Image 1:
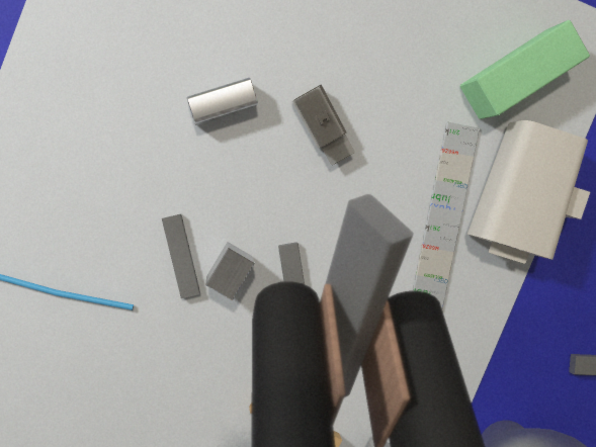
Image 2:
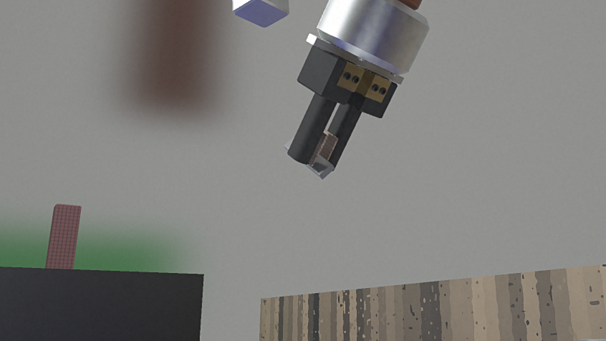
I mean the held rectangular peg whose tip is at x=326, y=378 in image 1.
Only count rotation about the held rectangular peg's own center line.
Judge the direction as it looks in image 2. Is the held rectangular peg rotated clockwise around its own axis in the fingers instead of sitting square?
Yes
